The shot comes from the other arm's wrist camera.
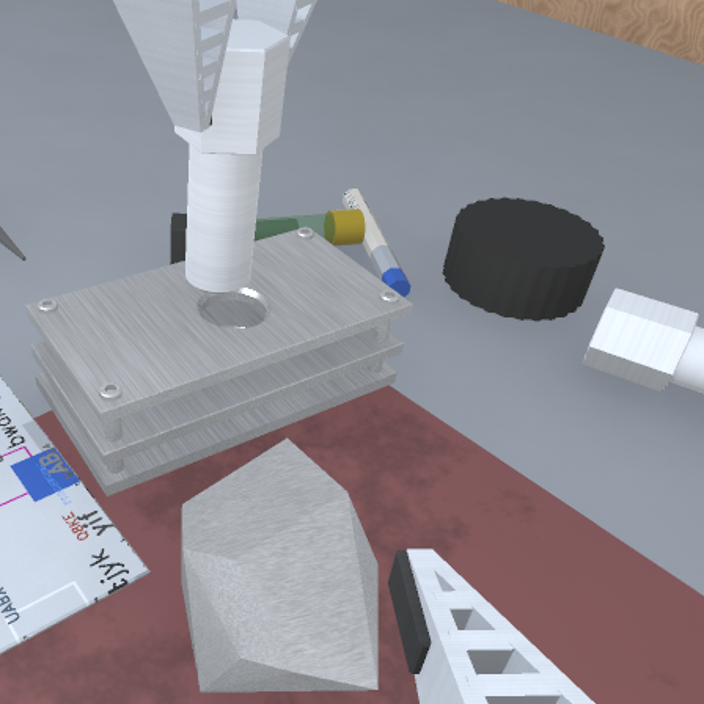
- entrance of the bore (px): (233, 306)
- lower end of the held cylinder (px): (217, 279)
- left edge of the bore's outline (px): (201, 305)
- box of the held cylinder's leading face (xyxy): [191, 265, 243, 294]
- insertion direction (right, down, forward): [-0.02, 0.78, 0.63]
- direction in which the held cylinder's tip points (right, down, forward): [-0.04, 0.77, 0.64]
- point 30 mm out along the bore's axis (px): (239, 222)
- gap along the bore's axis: 8.1 mm
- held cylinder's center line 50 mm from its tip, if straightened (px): (224, 125)
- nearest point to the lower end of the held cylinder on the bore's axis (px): (235, 285)
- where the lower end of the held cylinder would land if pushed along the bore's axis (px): (216, 300)

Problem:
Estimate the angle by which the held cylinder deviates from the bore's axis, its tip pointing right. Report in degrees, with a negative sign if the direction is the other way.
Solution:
-1

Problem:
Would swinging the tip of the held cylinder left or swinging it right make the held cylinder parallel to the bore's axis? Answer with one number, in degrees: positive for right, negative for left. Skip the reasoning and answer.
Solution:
1

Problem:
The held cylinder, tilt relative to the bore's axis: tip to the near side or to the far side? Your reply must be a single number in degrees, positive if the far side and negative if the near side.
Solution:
1

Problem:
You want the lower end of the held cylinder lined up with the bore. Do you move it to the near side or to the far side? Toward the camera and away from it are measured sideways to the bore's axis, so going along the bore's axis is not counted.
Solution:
near side

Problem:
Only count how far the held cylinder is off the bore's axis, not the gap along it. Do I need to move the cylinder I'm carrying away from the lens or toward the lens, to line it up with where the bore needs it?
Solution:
I need to move it toward the lens.
